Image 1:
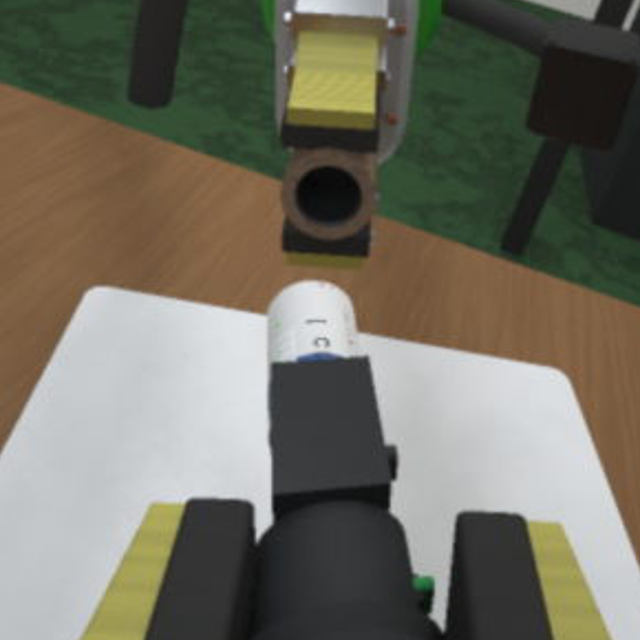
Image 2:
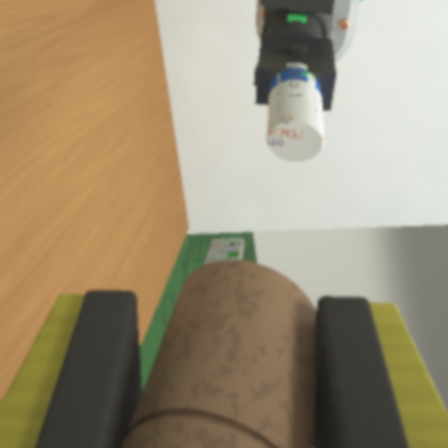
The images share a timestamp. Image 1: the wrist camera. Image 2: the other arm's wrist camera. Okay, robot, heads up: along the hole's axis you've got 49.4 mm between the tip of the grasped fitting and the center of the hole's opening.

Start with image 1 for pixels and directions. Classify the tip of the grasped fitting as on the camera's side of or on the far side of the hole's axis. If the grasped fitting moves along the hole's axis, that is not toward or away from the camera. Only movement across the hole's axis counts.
Camera's side
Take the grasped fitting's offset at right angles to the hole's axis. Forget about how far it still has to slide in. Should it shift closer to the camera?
No
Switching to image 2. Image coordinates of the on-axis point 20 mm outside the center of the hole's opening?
[266, 226]
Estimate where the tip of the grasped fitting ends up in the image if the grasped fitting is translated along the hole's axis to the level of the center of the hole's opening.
[263, 319]
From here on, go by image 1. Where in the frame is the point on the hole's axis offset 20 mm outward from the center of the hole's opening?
[321, 238]
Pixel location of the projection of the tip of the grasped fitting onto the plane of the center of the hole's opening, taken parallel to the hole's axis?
[329, 187]
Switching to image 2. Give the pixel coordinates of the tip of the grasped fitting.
[295, 142]
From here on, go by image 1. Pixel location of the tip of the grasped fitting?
[310, 312]
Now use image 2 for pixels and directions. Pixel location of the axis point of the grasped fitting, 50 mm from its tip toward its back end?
[294, 35]
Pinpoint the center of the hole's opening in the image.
[247, 316]
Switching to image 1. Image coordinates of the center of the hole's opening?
[328, 196]
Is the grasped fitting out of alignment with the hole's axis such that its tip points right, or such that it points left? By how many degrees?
Left, 10 degrees
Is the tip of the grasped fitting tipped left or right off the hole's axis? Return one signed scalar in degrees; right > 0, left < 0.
-10
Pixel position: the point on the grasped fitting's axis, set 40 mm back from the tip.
[331, 555]
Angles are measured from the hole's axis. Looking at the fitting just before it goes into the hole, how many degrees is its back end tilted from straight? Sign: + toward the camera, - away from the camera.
-6°
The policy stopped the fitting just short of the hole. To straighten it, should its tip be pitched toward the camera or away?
Its tip should be pitched away from the camera.
